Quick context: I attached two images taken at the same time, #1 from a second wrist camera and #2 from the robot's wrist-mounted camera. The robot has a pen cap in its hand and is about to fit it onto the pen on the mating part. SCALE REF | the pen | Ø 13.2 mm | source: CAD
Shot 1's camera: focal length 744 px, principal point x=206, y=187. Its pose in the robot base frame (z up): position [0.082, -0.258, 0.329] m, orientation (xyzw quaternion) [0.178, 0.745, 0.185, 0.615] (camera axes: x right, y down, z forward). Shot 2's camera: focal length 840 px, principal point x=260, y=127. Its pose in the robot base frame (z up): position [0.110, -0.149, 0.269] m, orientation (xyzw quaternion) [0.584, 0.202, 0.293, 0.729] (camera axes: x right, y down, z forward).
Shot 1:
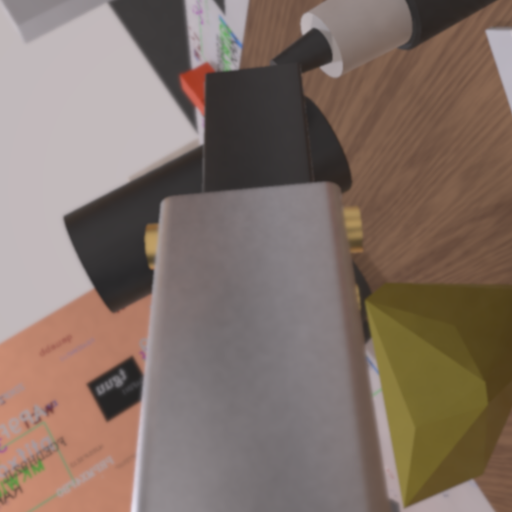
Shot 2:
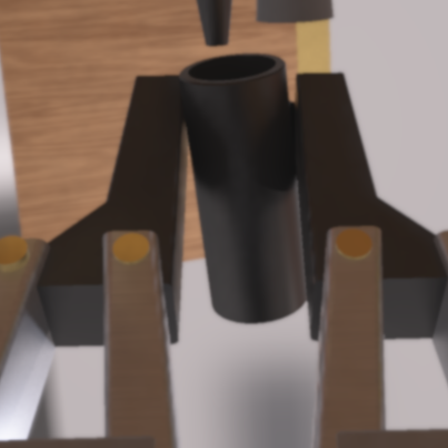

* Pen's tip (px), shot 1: x=276, y=70
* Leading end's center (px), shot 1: x=325, y=141
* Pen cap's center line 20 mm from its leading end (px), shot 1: x=211, y=200
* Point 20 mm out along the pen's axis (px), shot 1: x=172, y=128
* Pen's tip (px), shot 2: x=217, y=44
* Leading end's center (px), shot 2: x=232, y=67
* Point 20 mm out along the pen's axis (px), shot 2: x=223, y=156
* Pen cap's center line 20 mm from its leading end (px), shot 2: x=246, y=185
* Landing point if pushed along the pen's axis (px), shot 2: x=231, y=58
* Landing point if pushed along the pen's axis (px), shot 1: x=332, y=137
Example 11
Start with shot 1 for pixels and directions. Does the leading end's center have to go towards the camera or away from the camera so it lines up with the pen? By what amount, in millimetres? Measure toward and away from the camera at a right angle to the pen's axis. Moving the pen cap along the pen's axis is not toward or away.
7.7 mm away
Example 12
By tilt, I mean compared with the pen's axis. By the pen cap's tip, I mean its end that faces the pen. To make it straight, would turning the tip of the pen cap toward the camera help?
No
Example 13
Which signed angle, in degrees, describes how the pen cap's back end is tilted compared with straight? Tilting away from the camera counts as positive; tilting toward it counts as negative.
+6°
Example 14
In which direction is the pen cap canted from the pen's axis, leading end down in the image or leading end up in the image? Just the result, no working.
Down
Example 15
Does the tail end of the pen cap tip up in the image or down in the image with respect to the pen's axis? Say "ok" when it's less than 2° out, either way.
Up
